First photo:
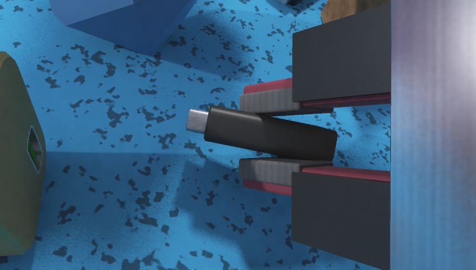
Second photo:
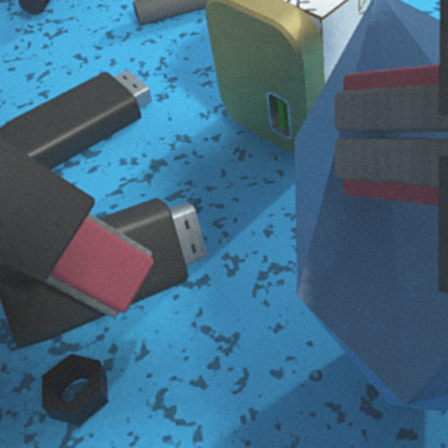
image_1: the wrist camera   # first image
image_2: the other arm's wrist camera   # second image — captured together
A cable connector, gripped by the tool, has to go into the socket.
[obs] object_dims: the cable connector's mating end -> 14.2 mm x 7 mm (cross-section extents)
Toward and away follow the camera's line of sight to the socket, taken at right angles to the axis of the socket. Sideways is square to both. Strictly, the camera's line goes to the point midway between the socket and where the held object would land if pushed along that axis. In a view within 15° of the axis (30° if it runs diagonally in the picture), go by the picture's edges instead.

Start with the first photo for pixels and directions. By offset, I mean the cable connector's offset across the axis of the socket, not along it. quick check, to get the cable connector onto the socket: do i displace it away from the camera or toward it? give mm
toward the camera, 5.4 mm
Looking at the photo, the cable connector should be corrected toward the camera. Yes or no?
Yes
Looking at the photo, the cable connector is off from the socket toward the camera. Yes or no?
No
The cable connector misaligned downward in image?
No
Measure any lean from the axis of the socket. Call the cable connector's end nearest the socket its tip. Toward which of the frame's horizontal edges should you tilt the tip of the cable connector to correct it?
Toward the bottom edge
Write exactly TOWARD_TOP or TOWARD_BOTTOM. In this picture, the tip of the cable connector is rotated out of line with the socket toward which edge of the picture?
TOWARD_TOP
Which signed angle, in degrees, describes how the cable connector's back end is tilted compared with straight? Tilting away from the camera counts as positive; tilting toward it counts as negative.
-17°
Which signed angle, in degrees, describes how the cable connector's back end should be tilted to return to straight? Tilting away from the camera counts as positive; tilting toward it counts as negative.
+17°
